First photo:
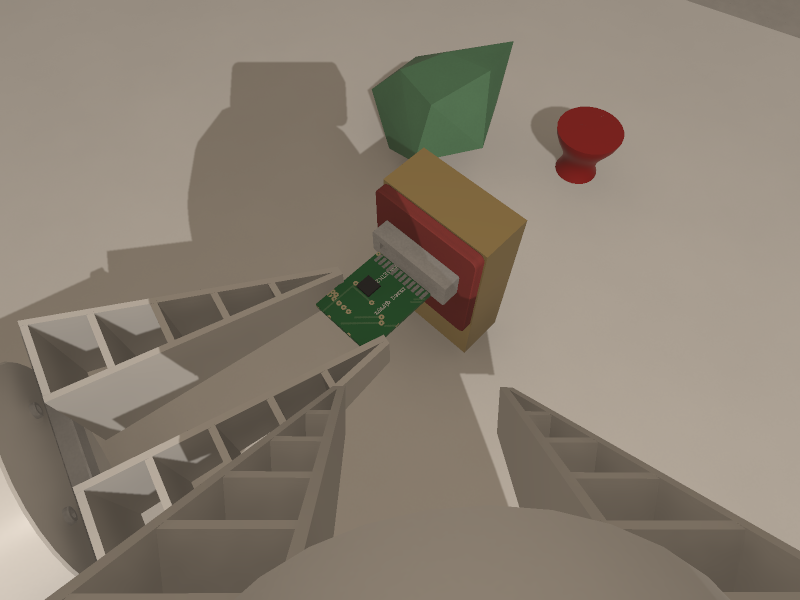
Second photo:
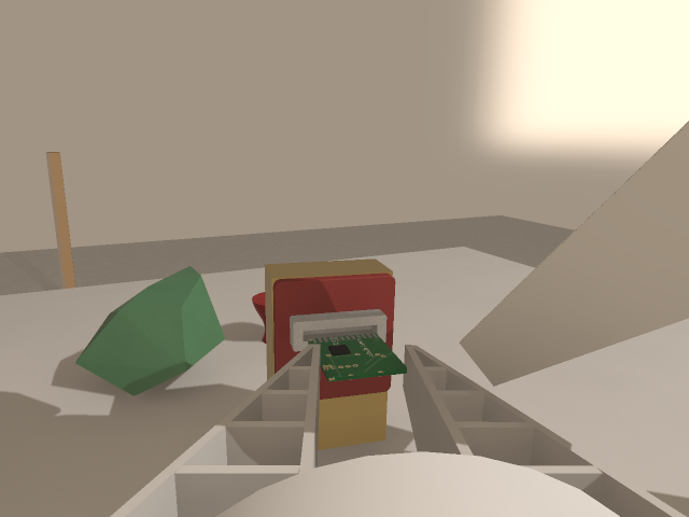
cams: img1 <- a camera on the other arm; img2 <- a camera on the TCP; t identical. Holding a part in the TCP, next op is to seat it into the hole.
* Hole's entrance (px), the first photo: (407,268)
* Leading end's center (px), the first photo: (404,273)
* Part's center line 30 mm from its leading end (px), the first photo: (341,327)
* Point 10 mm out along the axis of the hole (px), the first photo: (387,285)
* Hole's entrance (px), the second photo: (340,333)
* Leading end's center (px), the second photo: (342,337)
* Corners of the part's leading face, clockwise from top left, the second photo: (307,338), (376,332), (375,336), (307,343)
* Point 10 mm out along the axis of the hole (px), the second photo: (348,343)
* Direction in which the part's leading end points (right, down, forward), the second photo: [-0.26, -0.24, 0.93]
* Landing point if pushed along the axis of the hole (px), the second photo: (341,336)
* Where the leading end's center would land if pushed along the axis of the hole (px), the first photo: (407,270)
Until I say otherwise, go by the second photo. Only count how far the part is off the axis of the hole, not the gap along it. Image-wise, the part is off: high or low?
Low
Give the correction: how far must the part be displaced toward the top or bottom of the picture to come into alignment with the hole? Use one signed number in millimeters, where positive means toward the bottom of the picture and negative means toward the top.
-1.1 mm
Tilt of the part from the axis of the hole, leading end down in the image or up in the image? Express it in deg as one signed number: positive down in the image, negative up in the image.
0
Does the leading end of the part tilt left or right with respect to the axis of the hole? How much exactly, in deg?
0°
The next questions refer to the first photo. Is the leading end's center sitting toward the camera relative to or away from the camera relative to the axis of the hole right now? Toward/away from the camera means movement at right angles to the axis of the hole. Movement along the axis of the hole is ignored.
Away
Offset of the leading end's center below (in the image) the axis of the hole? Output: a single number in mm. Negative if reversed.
+0.5
